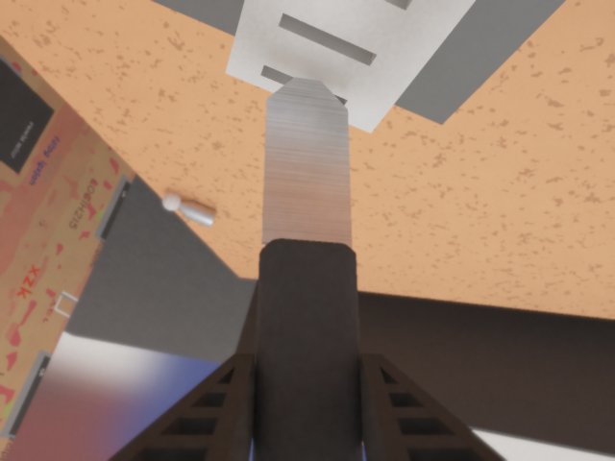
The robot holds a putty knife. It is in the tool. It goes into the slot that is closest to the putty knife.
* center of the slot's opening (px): (304, 87)
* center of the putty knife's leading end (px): (307, 79)
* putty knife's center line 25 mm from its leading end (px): (307, 163)
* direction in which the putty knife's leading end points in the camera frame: [0.00, -0.94, 0.35]
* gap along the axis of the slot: 1.8 mm
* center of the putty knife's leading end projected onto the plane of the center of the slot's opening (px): (309, 75)
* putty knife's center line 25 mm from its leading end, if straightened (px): (283, 155)
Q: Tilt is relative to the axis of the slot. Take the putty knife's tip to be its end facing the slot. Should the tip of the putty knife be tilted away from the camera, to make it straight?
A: Yes
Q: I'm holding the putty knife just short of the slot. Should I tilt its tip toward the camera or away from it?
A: Away from the camera.
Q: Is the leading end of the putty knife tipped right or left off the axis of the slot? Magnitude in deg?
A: 14.7° left
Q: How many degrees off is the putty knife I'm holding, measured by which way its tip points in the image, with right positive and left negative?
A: -14.7°
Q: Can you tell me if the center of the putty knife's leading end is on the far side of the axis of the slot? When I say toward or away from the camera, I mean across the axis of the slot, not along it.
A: no
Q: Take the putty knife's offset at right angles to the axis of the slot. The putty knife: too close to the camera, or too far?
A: Too close
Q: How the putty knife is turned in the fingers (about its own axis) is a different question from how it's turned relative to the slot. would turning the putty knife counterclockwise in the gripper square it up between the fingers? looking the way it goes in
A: yes
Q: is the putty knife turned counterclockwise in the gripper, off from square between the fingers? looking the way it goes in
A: no
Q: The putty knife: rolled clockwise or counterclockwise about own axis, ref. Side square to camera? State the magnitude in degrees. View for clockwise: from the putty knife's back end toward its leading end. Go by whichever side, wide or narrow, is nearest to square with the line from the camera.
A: 13.5° clockwise
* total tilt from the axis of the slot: 15.0°
